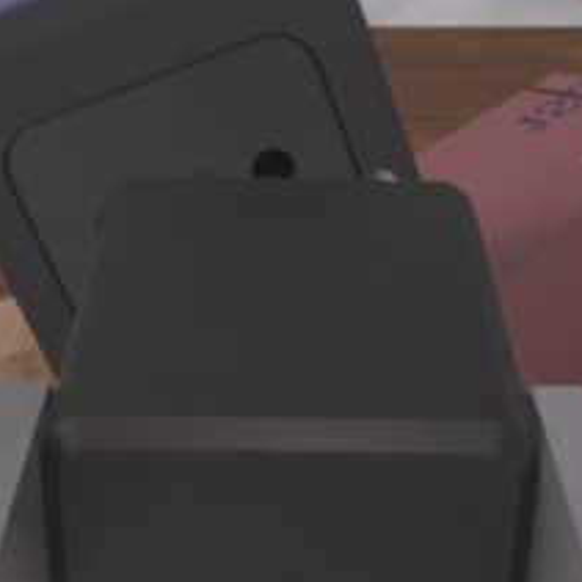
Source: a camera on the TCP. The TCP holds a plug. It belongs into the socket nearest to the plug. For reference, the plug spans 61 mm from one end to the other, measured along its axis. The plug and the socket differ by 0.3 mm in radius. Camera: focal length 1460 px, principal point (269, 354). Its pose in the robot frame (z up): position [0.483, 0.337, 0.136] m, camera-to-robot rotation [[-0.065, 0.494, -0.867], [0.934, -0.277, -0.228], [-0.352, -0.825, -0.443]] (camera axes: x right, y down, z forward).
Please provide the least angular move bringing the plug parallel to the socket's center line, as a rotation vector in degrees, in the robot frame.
[0, -2, 5]

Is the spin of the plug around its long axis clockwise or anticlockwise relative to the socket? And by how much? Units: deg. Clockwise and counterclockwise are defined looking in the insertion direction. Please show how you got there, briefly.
Across its tip, its midline runs from (176, 184) to (398, 187)
Matched to the socket, that would run from (185, 221) to (393, 150)
So it's rolled about 21° clockwise
So: 21° clockwise

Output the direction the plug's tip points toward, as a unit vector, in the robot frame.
[-1.00, -0.05, 0.03]

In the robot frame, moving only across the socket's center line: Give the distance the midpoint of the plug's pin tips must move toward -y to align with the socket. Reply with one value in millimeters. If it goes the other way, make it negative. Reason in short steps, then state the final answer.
Move to the right ≈ -10.2 mm, along [-0.13, 0.96, -0.25]
Move further from the camera ≈ 4.5 mm, along [0.03, -0.25, -0.97]
y: -10.2 × 0.96 + 4.5 × -0.25 = -10.9 mm
So: 10.9

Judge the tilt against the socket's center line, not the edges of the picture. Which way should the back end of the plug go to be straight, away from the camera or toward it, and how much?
Toward the camera, 3 degrees.

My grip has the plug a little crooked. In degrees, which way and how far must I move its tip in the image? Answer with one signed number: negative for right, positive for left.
4°

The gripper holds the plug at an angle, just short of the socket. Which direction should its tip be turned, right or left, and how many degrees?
Left, 4 degrees

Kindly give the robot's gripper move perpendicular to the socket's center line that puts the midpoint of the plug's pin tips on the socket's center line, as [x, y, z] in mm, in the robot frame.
[1.5, -10.9, -1.8]

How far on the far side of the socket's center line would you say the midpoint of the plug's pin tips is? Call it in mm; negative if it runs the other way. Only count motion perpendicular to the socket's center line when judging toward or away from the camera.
-4.5

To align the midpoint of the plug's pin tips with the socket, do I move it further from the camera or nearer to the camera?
further
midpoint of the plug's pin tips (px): (287, 186)
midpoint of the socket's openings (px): (194, 200)
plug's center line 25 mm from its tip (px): (287, 298)
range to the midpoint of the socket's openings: 16.6 cm
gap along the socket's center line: 11.2 mm
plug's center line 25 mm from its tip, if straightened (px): (308, 284)
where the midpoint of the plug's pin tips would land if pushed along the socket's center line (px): (280, 151)
